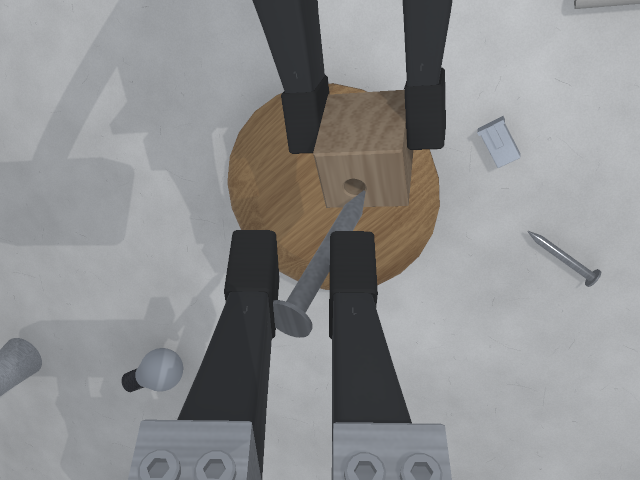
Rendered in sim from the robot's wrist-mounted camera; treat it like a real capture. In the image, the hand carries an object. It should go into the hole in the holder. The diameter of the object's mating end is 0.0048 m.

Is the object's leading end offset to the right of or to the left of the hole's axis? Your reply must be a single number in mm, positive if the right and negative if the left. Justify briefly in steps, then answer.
Tip at (364, 191), hole at (354, 188)
Gap along the axis ≈ 5.2 mm
Pushed straight in, it lands at (366, 177)
Its miss has a component of 10.2 px to the right
Scale that way ≈ 3.94 px/mm
Offset = 10.2 / 3.94 = 2.6 mm
=> 2.6

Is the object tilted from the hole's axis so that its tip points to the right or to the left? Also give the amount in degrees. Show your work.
Tip at (364, 191)
30 mm back along its center line: (312, 278)
If it were straight, that would be at (349, 286)
The difference has a component of 37.5 px to the left
At about 4.63 px/mm, that's 37.5 / 4.63 = 8.1 mm
Its rear end leans asin(8.1 / 30) = 16° that way, so its tip points to the right
=> 16 degrees right

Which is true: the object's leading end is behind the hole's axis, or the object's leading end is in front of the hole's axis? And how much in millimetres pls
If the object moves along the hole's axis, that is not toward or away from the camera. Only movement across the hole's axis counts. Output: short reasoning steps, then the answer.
Tip at (364, 191), hole at (354, 188)
Gap along the axis ≈ 5.2 mm
Pushed straight in, it lands at (366, 177)
Its miss has a component of 12.3 px toward the viewer
Scale that way ≈ 2.91 px/mm
Offset = 12.3 / 2.91 = 4.2 mm
=> 4.2 mm in front

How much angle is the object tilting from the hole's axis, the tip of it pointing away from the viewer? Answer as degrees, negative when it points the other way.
-2

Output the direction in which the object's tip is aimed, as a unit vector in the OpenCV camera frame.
[0.42, -0.68, 0.61]

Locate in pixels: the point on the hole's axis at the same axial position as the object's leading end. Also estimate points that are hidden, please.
(351, 202)
